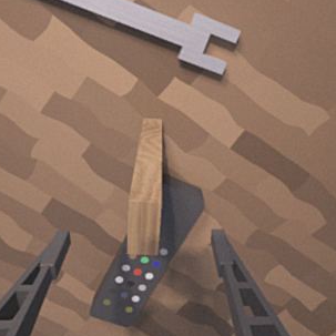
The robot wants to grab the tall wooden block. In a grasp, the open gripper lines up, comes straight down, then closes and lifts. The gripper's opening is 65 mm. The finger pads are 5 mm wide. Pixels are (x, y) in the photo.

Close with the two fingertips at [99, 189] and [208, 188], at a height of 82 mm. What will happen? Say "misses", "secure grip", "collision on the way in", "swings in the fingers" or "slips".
secure grip
